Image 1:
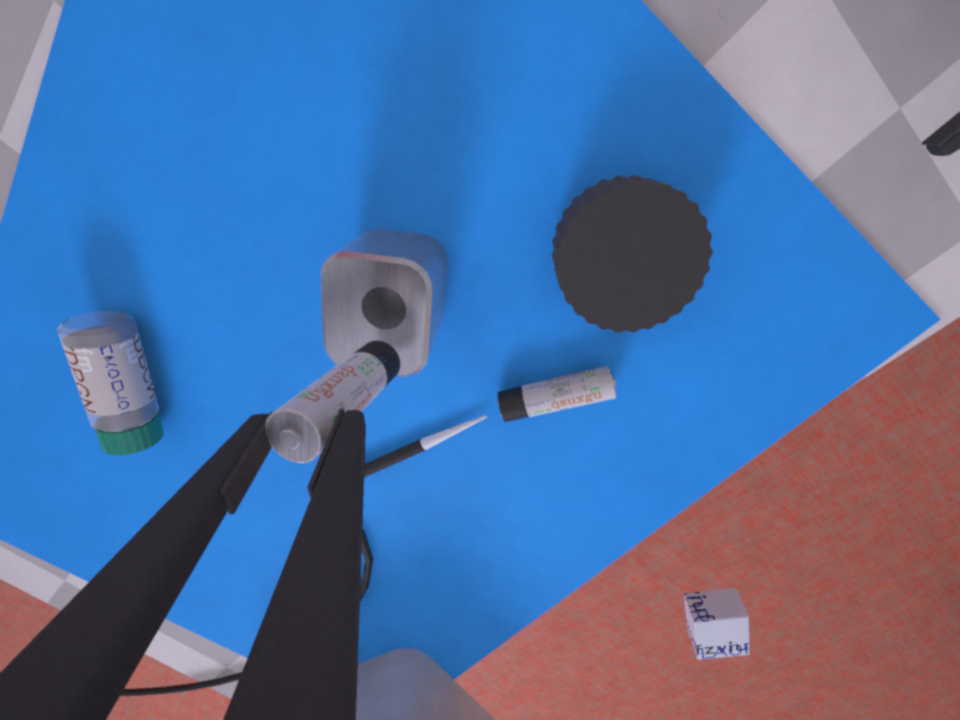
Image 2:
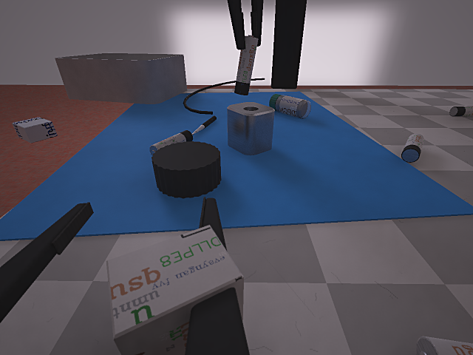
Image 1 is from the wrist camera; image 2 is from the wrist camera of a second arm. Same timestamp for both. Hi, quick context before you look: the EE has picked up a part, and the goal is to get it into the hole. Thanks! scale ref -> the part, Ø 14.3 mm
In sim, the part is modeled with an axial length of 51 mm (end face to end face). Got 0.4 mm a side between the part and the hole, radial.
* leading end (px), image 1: [380, 360]
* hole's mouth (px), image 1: [383, 308]
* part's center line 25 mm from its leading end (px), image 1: [343, 392]
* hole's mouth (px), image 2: [250, 108]
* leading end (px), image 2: [241, 93]
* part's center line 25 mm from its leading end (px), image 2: [245, 66]
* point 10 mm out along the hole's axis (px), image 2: [251, 98]
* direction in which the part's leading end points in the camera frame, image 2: [-0.16, 0.87, 0.46]
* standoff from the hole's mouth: 12.3 mm
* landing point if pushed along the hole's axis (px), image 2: [241, 106]
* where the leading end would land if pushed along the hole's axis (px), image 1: [389, 345]
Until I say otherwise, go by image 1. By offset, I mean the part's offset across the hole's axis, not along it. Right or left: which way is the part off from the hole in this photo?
It's off to the right.
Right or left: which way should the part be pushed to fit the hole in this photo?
It should be pushed to the left.
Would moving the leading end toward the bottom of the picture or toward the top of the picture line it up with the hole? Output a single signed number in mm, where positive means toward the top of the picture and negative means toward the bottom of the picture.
13.6
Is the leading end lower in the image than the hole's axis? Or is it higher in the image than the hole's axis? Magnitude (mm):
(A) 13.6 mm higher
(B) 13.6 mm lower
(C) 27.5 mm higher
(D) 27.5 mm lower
B
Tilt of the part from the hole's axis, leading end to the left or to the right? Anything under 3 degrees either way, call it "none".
right
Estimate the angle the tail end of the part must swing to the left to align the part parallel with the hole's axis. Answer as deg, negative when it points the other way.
-9
